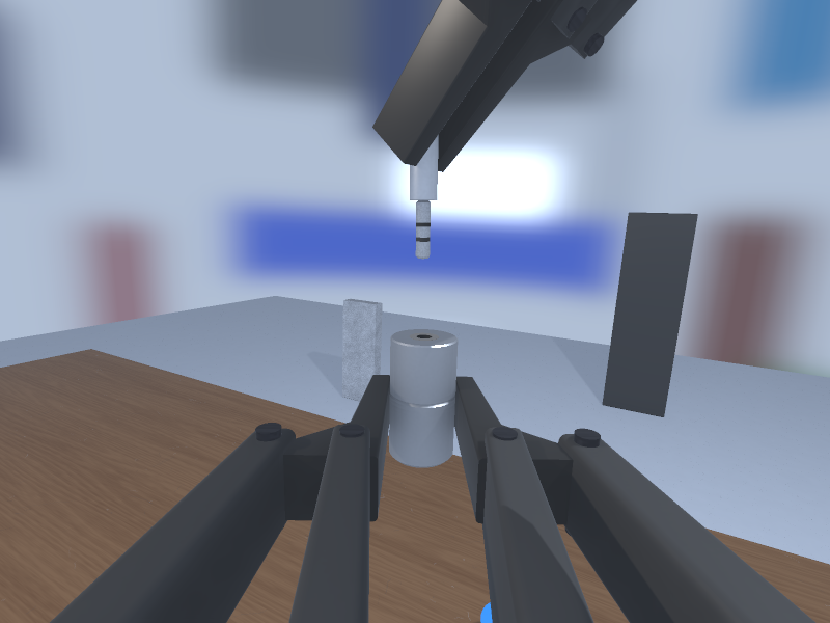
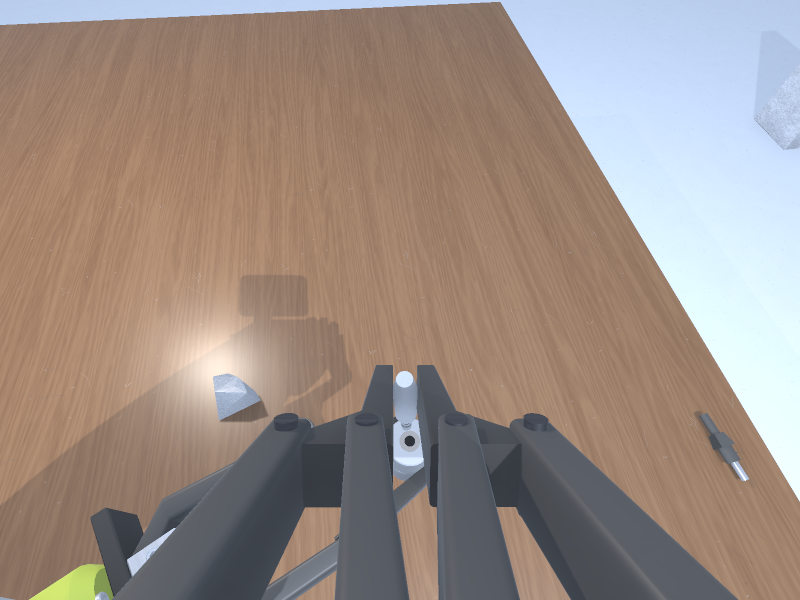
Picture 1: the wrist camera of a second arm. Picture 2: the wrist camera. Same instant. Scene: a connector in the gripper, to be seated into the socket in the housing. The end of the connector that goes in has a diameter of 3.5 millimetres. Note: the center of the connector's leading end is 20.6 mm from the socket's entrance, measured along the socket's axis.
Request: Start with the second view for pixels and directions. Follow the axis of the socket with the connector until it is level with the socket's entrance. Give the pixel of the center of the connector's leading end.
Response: (405, 441)
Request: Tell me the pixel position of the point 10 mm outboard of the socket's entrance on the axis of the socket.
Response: (410, 433)
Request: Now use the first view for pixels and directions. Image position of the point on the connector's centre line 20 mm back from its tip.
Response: (423, 174)
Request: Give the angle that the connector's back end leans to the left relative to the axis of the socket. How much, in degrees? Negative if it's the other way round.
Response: 1
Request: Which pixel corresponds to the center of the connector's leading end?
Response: (422, 258)
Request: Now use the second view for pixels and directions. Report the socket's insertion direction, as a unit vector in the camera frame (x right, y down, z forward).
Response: [-0.01, 0.54, 0.84]
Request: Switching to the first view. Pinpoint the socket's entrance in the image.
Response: (424, 336)
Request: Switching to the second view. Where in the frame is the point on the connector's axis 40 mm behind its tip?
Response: (404, 381)
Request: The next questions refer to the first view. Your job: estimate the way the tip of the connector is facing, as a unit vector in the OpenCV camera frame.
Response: [-0.01, 0.97, 0.23]
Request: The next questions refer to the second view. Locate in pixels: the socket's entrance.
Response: (409, 441)
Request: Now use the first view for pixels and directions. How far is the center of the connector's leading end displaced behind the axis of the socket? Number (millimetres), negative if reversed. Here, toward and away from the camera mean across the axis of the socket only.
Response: -1
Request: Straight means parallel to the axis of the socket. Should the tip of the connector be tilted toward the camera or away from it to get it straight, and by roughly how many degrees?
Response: Toward the camera, 2°
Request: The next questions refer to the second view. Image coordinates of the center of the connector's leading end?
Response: (406, 425)
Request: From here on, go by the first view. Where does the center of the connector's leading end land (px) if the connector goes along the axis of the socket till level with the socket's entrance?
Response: (420, 338)
